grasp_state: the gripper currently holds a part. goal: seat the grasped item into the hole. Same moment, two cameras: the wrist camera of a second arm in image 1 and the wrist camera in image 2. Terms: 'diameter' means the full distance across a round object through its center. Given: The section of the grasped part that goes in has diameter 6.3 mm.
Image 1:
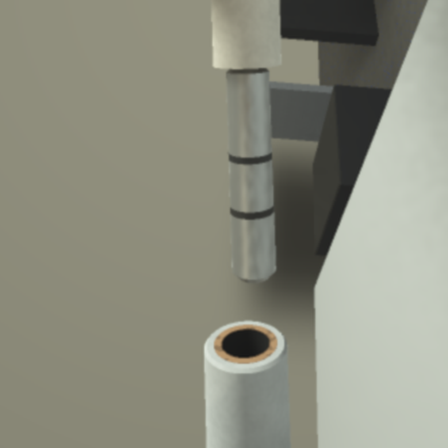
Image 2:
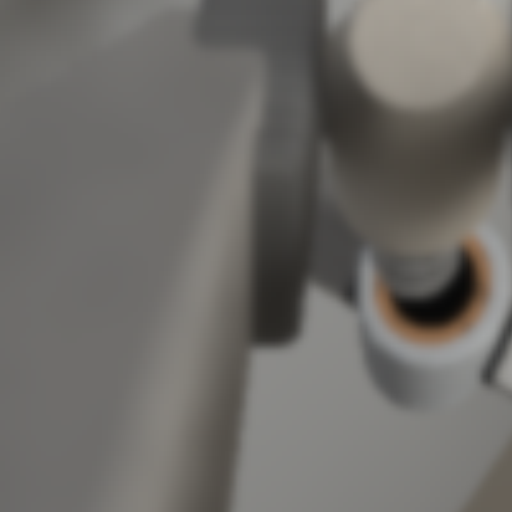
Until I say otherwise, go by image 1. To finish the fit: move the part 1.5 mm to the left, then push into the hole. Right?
Yes. It's already straight, so go ahead.

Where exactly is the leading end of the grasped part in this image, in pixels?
[254, 275]

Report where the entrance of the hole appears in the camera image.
[245, 343]

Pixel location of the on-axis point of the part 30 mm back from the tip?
[247, 65]

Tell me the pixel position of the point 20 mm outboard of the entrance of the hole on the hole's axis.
[241, 199]

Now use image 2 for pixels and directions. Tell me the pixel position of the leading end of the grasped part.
[415, 253]

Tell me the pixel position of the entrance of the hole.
[432, 281]

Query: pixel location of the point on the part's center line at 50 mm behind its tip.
[419, 87]

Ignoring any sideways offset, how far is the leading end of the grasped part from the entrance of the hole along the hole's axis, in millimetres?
9.2 mm

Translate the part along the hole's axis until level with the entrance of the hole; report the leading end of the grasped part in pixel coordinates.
[414, 273]

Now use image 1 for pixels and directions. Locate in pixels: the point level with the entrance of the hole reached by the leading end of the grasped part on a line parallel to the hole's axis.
[256, 342]

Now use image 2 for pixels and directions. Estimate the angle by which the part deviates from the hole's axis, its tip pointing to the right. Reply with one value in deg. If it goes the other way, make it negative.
0
